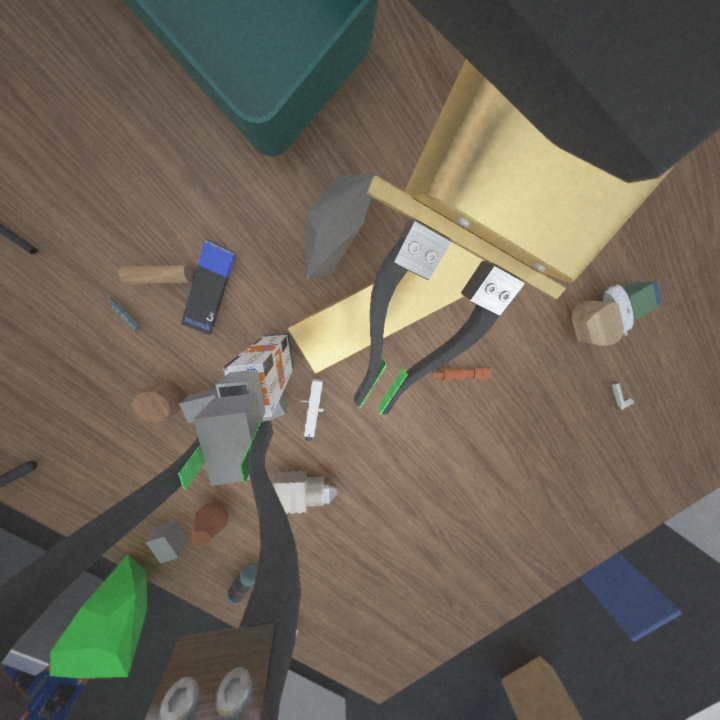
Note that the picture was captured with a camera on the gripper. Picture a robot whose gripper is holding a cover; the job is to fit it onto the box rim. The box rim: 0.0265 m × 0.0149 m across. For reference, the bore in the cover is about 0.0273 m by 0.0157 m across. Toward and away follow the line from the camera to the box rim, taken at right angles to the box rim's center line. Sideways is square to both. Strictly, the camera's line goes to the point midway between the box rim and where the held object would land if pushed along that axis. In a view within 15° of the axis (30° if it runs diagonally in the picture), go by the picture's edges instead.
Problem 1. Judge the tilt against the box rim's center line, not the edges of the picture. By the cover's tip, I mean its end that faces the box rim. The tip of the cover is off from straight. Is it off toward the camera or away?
away
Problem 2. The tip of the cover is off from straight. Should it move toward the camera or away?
toward
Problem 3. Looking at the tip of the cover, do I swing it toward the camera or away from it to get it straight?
Toward
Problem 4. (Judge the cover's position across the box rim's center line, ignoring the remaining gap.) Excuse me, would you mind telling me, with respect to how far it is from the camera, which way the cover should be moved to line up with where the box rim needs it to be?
Nearer the camera
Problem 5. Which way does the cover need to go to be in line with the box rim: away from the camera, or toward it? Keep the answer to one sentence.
It needs to go toward the camera.
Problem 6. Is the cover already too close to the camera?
No
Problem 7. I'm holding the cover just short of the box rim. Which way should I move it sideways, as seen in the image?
Left.
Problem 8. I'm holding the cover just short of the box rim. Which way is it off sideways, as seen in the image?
Right.
